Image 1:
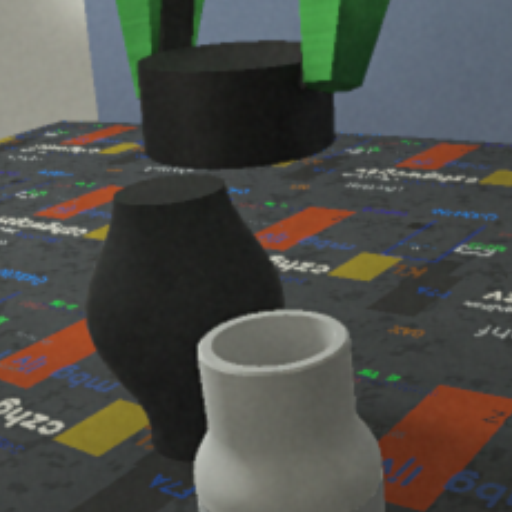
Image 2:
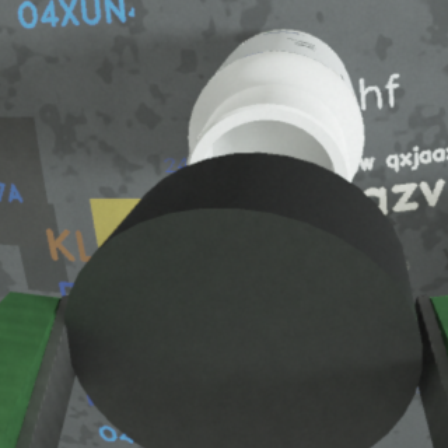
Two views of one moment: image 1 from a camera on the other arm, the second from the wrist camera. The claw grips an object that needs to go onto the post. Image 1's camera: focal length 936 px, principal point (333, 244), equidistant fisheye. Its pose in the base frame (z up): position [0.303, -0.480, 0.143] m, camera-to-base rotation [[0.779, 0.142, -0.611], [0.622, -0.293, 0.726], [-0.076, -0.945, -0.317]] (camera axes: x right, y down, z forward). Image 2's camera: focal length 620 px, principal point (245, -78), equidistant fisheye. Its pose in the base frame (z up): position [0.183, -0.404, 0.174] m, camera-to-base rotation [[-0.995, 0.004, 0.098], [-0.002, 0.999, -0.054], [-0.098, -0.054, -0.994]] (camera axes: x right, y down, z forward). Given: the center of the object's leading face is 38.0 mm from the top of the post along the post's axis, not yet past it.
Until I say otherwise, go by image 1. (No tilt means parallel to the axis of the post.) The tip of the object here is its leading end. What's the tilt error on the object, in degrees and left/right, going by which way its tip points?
2° left
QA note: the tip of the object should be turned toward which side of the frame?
Right
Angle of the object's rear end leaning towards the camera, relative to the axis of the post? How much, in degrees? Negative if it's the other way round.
2
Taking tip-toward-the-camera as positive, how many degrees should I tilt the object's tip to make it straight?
2 degrees
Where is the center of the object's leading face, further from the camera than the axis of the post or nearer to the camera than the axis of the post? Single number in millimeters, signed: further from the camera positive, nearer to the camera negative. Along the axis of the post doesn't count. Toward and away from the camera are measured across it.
-0.1
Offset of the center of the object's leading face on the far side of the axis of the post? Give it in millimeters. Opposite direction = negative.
-0.1
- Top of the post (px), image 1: (273, 339)
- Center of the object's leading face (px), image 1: (240, 144)
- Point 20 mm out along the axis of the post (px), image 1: (262, 239)
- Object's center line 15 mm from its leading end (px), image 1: (234, 60)
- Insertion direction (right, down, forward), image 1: [0.08, 0.95, 0.32]
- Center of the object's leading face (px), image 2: (258, 285)
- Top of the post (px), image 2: (267, 184)
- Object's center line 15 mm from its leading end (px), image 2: (237, 359)
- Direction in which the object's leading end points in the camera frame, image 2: [0.15, 0.05, 0.99]
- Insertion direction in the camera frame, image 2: [0.10, 0.05, 0.99]
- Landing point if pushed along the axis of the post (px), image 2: (276, 176)
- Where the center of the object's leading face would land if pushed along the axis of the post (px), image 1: (261, 340)
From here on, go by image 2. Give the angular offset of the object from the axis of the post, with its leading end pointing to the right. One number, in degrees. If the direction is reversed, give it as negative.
3
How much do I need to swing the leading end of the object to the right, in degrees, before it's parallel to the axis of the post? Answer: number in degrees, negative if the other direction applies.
-3
